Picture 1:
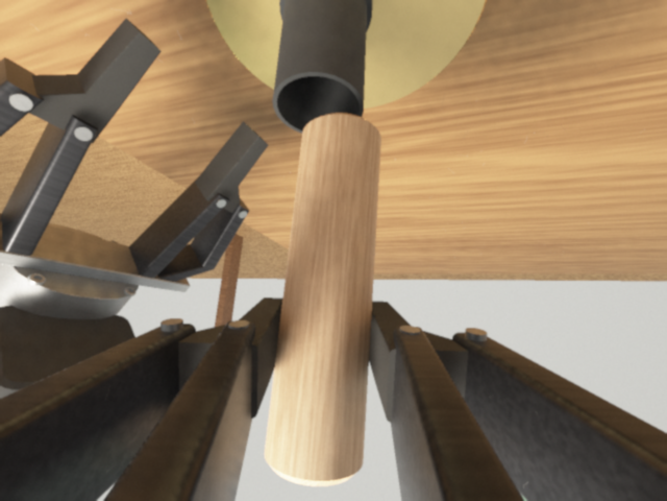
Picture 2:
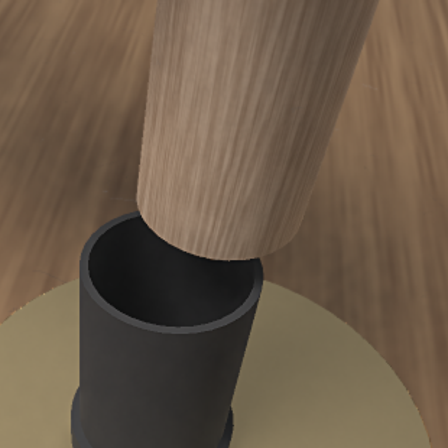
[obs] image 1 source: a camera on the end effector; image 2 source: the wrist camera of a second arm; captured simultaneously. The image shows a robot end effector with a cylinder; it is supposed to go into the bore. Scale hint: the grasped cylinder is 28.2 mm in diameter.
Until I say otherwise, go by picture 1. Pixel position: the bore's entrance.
(318, 109)
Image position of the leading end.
(342, 134)
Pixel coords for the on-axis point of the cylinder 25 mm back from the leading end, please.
(336, 200)
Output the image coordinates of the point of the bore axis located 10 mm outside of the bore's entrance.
(316, 133)
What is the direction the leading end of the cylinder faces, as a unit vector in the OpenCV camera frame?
[0.09, -0.97, 0.21]
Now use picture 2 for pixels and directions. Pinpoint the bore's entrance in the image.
(171, 265)
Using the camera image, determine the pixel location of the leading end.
(217, 210)
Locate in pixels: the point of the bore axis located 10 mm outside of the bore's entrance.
(177, 220)
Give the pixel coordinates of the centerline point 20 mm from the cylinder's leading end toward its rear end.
(240, 107)
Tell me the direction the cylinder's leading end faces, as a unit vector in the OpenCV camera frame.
[-0.06, 0.60, 0.79]
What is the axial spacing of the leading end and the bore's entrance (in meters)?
0.0073
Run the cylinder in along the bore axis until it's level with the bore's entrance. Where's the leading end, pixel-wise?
(211, 243)
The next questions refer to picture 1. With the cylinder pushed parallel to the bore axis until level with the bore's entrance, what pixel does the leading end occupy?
(343, 117)
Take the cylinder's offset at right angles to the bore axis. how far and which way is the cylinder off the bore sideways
9.1 mm right
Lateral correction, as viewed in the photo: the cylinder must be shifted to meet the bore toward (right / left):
Left
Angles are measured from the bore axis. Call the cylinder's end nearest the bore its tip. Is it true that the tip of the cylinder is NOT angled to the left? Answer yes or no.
yes
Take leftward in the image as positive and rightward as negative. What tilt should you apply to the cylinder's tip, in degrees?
2°
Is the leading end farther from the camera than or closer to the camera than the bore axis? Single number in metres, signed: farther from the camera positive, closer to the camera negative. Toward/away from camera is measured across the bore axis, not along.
+0.0033
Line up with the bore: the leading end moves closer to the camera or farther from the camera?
closer
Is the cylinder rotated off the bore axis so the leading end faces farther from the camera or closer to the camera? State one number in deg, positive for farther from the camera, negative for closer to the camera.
-3
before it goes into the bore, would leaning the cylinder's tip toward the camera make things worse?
yes
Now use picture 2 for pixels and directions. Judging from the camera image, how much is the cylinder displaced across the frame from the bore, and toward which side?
6.3 mm toward the right
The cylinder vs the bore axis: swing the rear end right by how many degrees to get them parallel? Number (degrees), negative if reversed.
-2
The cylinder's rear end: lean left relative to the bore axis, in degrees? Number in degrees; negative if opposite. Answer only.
-2
